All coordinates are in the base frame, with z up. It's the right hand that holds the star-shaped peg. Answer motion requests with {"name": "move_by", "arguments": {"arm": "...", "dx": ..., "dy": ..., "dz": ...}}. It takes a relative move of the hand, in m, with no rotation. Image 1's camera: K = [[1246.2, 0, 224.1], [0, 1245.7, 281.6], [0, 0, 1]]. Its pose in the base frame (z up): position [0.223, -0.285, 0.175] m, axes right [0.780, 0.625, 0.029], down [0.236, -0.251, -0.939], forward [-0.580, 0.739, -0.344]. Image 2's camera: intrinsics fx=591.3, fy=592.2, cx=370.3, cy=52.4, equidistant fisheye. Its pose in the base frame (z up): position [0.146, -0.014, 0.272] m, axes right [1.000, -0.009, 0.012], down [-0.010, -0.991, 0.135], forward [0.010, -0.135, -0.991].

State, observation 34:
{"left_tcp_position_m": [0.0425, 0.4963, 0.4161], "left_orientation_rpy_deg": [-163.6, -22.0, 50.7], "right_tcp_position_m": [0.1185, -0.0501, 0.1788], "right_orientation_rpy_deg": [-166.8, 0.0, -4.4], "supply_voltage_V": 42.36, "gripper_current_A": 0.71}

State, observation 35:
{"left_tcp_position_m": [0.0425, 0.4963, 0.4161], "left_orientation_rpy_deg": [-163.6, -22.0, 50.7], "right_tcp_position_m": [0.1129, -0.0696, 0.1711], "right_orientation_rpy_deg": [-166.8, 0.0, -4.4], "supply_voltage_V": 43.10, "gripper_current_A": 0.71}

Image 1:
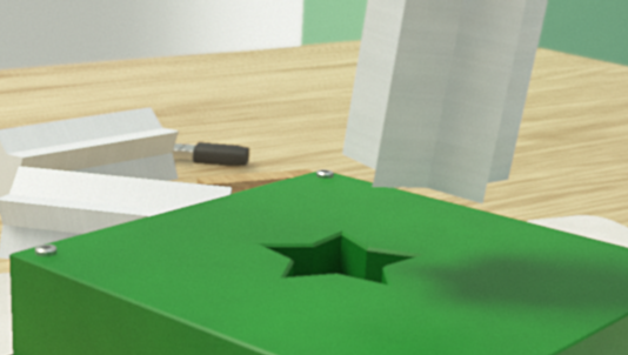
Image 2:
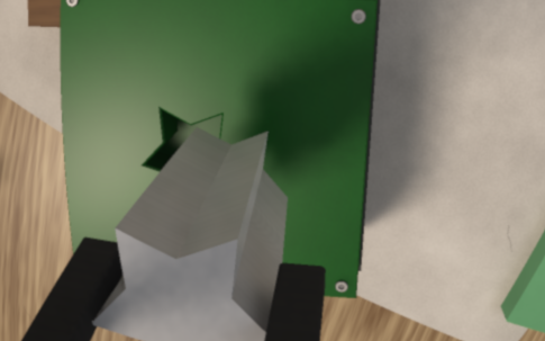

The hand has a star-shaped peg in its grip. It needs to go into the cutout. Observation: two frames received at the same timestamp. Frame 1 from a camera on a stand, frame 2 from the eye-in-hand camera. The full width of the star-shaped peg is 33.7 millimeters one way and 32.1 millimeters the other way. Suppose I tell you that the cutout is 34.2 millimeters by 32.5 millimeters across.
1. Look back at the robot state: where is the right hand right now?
[0.1129, -0.0696, 0.1711]
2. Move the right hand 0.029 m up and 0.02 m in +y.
{"name": "move_by", "arguments": {"arm": "right", "dx": 0.0000, "dy": 0.0200, "dz": 0.0290}}
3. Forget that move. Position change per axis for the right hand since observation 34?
[-0.0056, -0.0195, -0.0077]
